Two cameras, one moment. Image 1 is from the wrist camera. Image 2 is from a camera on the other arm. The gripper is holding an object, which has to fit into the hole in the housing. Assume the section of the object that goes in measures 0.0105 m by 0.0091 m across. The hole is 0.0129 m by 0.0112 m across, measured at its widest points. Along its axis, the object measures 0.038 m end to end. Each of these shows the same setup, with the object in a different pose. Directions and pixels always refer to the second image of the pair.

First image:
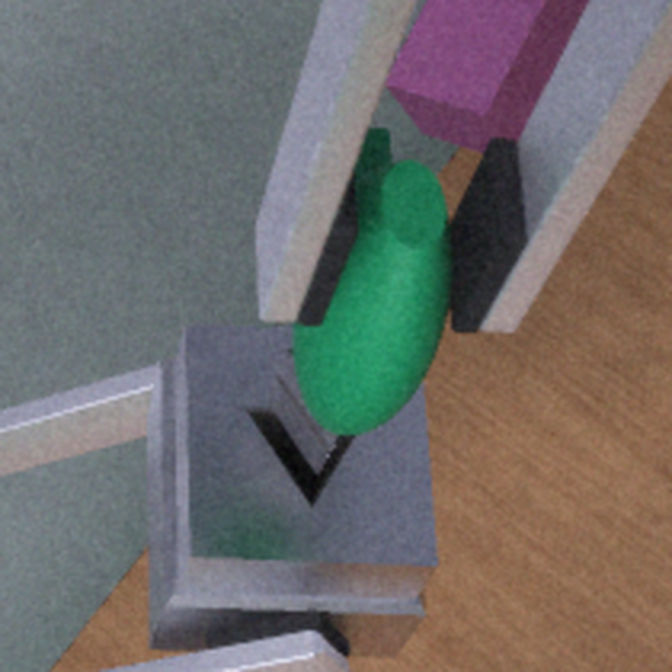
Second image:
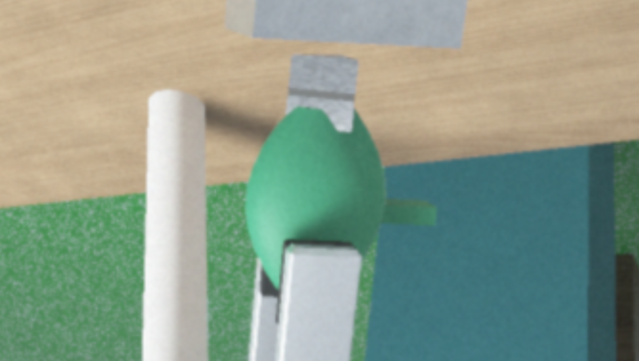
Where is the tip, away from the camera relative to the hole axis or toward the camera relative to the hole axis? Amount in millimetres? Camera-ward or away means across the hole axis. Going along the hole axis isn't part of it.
0.0 mm
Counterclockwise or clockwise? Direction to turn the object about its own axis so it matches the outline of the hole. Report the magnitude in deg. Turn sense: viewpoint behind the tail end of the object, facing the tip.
0°
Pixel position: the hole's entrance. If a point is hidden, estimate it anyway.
(332,37)
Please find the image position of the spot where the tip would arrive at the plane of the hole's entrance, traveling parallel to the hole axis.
(332,37)

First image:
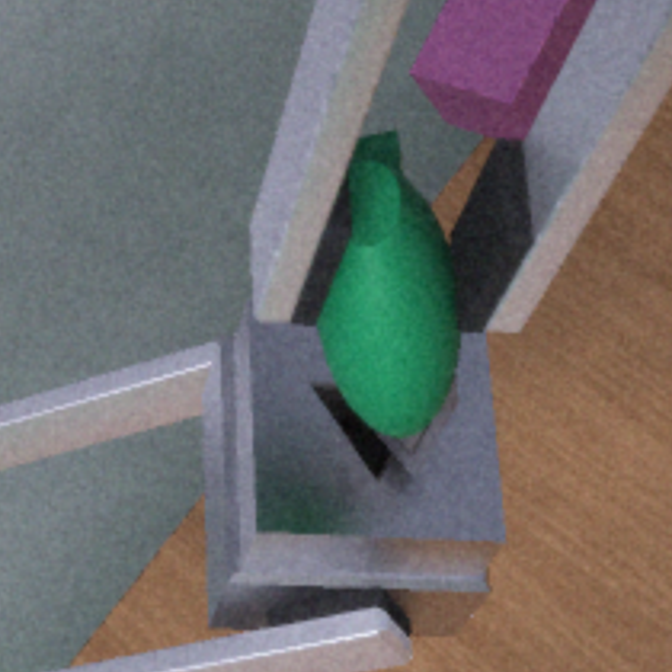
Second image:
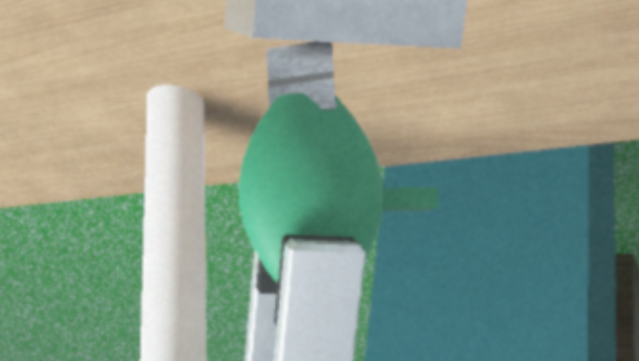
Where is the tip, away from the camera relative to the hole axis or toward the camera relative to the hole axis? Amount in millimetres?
2.6 mm away
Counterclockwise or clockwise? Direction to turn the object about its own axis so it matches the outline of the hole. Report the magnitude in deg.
0°
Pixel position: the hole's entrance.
(332,37)
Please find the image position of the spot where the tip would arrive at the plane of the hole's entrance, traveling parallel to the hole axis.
(305,35)

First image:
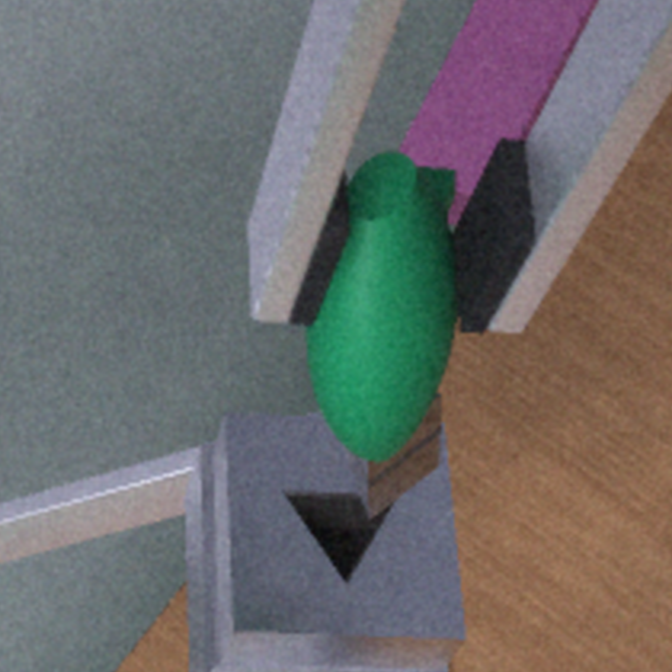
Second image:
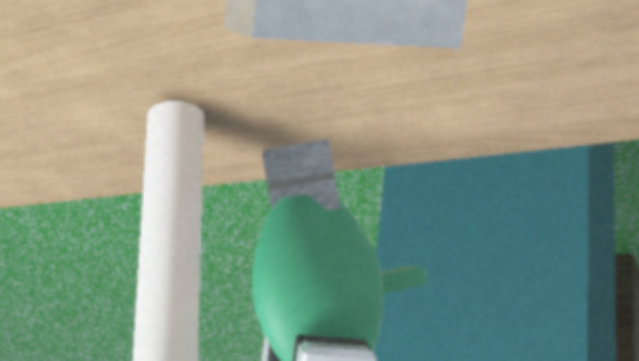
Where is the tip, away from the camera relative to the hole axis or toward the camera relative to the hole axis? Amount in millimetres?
0.9 mm toward
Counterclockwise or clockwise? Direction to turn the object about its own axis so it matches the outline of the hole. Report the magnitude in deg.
20° counterclockwise
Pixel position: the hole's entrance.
(332,37)
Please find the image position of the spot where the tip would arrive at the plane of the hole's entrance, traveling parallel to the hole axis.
(304,36)

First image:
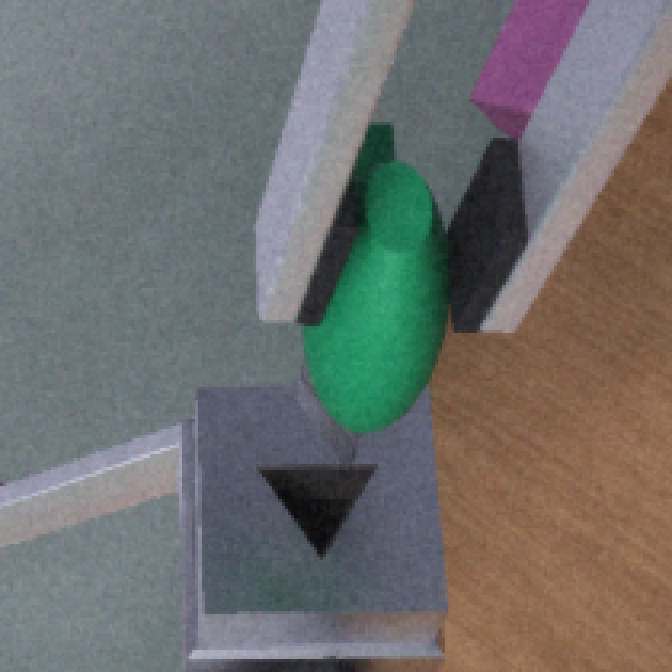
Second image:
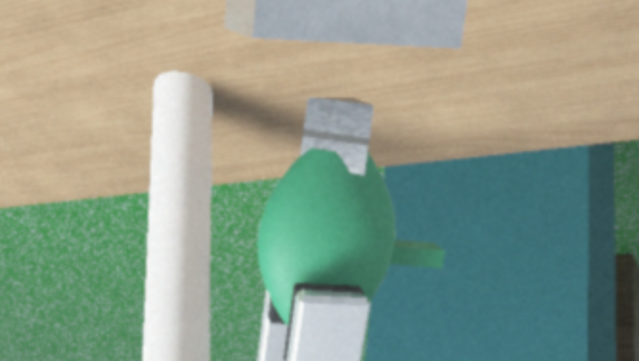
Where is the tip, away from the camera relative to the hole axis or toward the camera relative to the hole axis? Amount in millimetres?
2.8 mm away
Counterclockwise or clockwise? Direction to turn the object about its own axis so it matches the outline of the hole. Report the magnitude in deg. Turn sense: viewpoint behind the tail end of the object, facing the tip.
0°
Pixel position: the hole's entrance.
(332,37)
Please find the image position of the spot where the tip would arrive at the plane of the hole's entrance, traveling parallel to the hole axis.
(352,37)

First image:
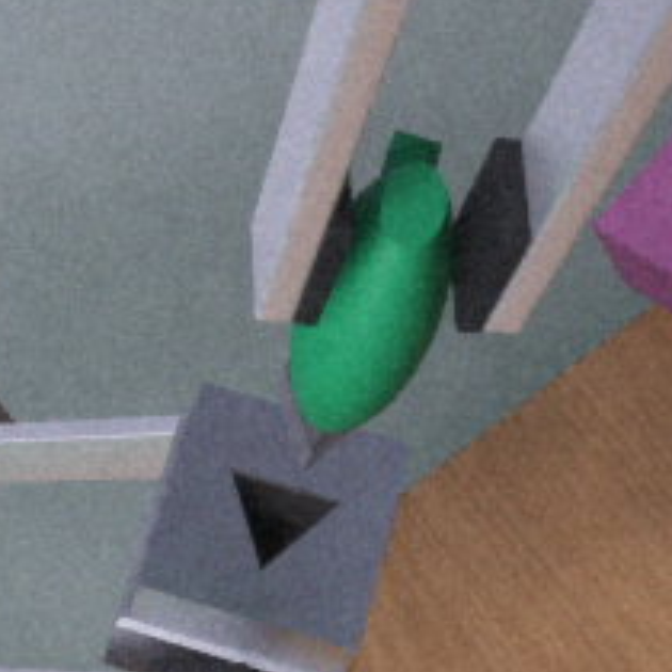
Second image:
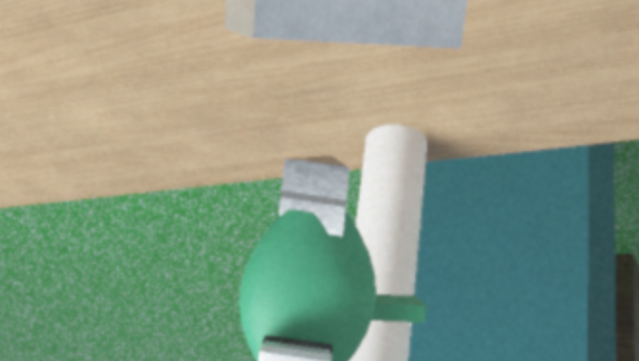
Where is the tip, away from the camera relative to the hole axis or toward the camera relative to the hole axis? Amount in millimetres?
0.1 mm away
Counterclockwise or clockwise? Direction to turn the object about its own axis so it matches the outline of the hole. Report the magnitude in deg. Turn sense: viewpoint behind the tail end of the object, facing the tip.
0°
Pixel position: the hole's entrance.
(332,37)
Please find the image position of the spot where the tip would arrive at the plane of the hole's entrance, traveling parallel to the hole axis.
(334,37)
